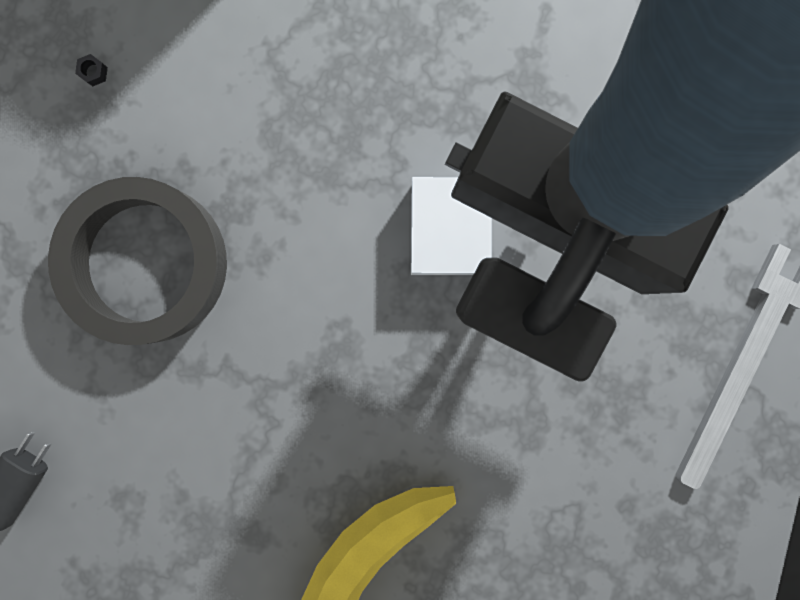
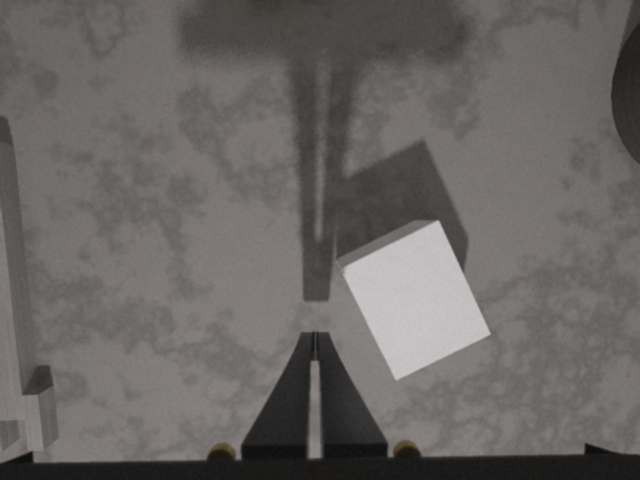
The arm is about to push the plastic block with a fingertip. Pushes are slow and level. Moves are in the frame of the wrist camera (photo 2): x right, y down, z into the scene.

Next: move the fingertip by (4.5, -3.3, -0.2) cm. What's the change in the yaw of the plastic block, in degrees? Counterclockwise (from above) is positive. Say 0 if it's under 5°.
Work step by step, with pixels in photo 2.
The push goes from (315, 336) to (403, 272).
In photo 2, it goes mostly right.
The center of mass is at (405, 293).
The push's line passes above the center of mass.
Pushing right, above the center of mass, turns it clockwise.
Answer: -29

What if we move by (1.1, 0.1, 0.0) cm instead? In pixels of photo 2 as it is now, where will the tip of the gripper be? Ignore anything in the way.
(336, 338)

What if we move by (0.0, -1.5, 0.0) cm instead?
(315, 307)
